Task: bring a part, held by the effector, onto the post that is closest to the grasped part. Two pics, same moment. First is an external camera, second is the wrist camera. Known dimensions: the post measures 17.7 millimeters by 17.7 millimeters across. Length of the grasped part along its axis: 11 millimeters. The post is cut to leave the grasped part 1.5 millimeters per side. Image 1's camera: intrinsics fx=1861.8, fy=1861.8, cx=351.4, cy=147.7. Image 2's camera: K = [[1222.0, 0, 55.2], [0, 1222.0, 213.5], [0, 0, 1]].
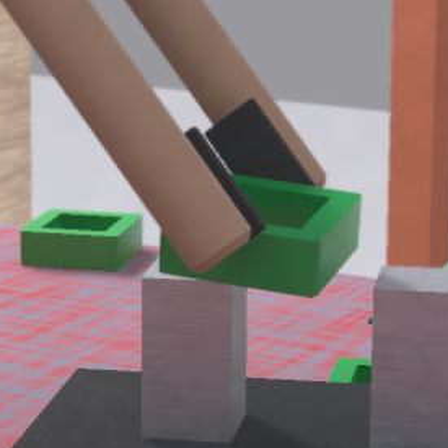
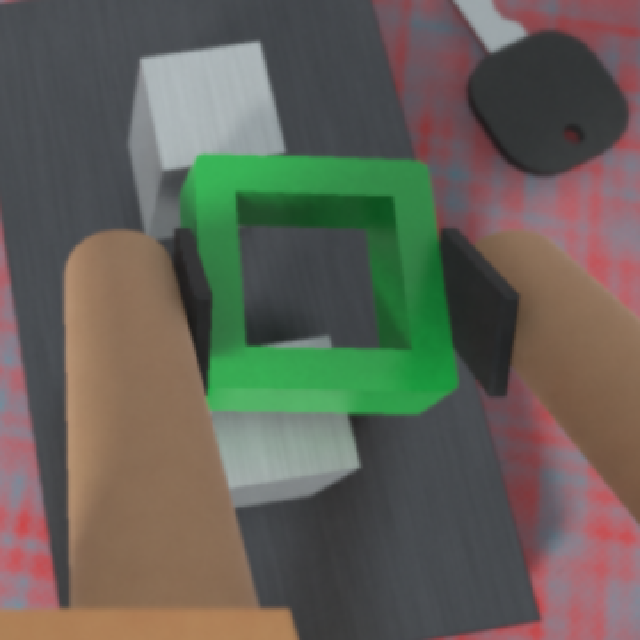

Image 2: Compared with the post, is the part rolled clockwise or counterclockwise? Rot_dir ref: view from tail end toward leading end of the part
Clockwise
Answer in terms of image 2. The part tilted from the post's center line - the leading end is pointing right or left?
Left
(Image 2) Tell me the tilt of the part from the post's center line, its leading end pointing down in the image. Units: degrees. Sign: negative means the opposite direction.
+4
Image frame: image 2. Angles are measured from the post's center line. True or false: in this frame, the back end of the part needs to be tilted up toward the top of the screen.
False
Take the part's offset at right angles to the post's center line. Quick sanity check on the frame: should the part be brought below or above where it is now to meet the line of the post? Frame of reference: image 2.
Below
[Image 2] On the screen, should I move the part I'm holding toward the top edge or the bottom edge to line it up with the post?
bottom
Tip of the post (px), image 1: (195, 268)
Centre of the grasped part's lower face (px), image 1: (261, 259)
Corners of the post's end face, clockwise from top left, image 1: (160, 255), (247, 259), (232, 282), (141, 277)
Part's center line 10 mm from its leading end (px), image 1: (263, 210)
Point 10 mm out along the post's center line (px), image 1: (195, 218)
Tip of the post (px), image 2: (278, 410)
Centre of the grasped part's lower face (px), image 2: (298, 298)
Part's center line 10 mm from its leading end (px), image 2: (319, 271)
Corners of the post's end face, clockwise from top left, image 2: (199, 355), (328, 335), (359, 467), (226, 488)
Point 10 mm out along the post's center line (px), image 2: (292, 396)
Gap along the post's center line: 3.7 mm
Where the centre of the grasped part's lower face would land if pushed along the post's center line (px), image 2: (293, 305)
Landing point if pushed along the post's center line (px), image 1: (260, 278)
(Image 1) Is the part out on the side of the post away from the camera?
No
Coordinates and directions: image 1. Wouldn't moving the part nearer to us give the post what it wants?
No
